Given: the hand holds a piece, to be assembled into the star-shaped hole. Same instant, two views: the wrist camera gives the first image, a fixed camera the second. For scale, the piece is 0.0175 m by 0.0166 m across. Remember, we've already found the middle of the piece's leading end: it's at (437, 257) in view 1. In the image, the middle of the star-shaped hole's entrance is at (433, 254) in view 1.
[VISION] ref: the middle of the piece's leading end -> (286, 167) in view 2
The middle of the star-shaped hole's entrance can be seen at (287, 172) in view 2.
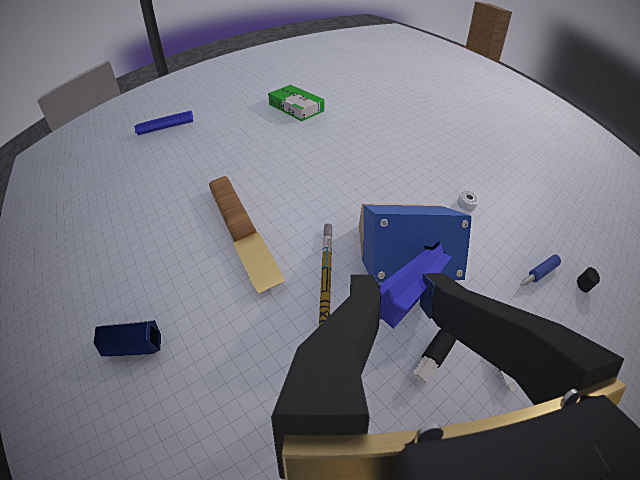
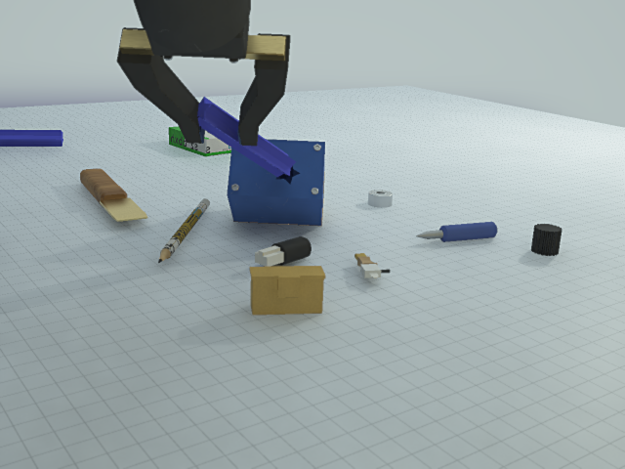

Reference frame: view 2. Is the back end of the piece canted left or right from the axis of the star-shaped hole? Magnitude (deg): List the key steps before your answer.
Tip at (286, 167)
50 mm back along its center line: (240, 136)
If it were straight, that would be at (283, 131)
The difference has a component of 43.9 px left
At about 1.56 px/mm, that's 43.9 / 1.56 = 28.1 mm
Its back end leans asin(28.1 / 50) = 34° that way, so its tip points right
Answer: Left, 34°
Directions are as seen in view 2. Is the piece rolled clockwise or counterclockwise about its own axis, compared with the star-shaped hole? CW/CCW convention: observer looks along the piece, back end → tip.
Counterclockwise
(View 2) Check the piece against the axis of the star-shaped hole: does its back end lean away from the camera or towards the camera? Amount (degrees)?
Away, 6°
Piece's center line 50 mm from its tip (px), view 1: (414, 280)
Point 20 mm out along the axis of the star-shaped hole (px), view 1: (445, 262)
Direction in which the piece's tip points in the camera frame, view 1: [0.57, -0.18, 0.81]
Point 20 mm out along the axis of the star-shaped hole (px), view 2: (286, 159)
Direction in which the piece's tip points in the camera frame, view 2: [0.57, 0.33, 0.75]
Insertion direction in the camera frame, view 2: [0.00, 0.36, 0.93]
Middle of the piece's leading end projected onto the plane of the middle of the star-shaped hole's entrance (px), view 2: (286, 172)
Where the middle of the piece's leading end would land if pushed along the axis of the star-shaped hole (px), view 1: (433, 253)
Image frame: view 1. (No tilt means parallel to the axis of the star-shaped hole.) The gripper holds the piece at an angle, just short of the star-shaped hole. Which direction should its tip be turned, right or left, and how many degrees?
Left, 35 degrees
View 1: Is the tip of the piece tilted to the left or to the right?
The tip is tilted to the right.
